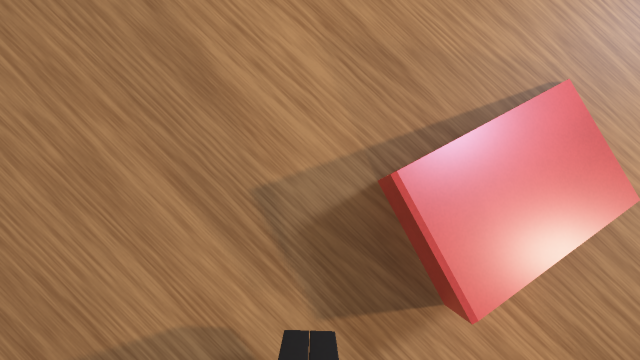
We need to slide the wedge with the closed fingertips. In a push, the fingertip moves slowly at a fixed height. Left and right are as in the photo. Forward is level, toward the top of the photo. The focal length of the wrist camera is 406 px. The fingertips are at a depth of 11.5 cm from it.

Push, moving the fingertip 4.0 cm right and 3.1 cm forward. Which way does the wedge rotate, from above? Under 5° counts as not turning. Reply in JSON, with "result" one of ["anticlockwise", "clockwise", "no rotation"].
{"result": "no rotation"}

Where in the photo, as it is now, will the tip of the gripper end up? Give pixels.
(448, 241)

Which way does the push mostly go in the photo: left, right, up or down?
right
